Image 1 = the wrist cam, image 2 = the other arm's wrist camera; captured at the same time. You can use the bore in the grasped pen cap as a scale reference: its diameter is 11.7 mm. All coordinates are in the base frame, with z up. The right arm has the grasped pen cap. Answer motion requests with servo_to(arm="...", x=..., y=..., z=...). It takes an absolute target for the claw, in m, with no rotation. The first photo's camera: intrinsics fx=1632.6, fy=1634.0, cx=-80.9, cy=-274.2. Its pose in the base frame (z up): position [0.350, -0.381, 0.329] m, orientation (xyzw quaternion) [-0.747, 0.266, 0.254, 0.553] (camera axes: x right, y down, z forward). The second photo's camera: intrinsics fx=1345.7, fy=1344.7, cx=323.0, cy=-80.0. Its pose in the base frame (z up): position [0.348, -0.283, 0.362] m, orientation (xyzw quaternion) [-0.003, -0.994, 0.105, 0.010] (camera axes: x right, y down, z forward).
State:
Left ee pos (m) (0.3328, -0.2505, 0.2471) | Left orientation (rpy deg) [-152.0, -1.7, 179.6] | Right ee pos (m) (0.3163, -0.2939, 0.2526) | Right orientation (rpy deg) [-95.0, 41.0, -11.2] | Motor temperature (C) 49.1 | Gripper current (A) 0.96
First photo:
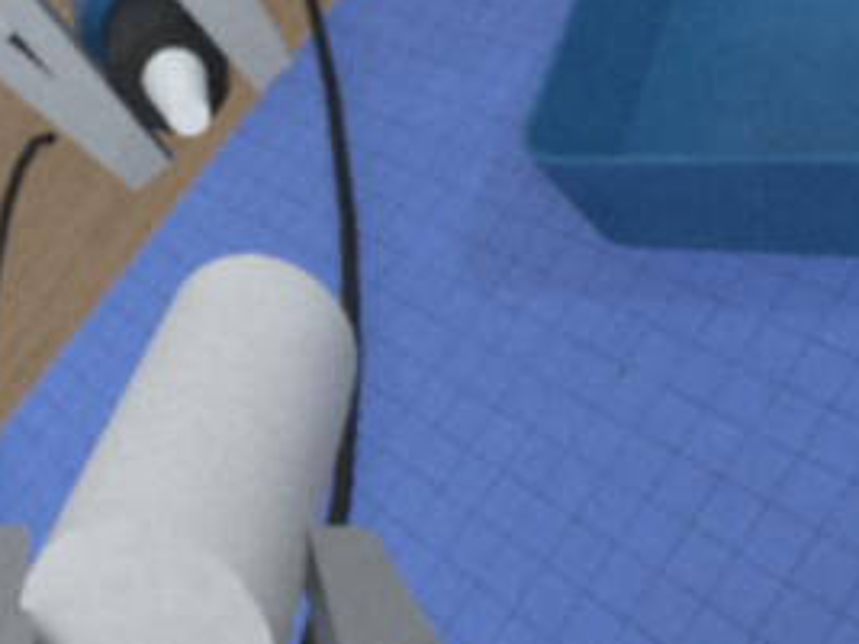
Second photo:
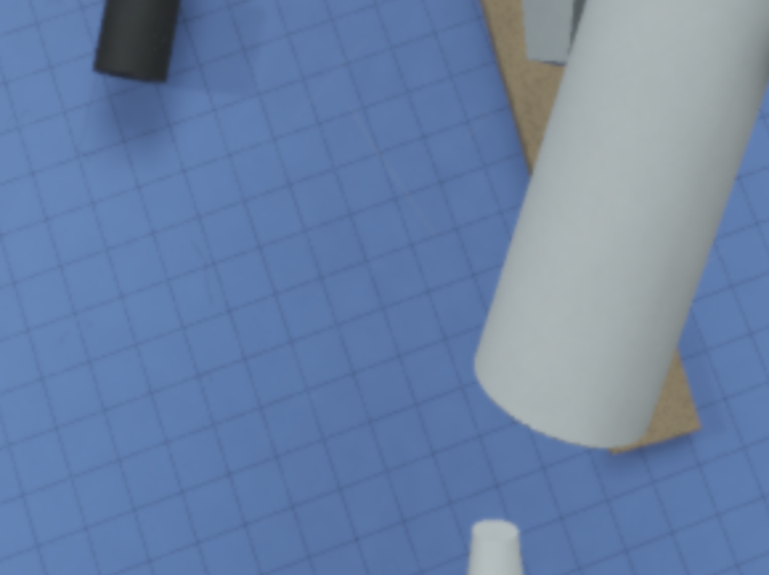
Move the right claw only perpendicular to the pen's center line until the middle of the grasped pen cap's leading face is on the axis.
servo_to(arm="right", x=0.3245, y=-0.2901, z=0.2691)
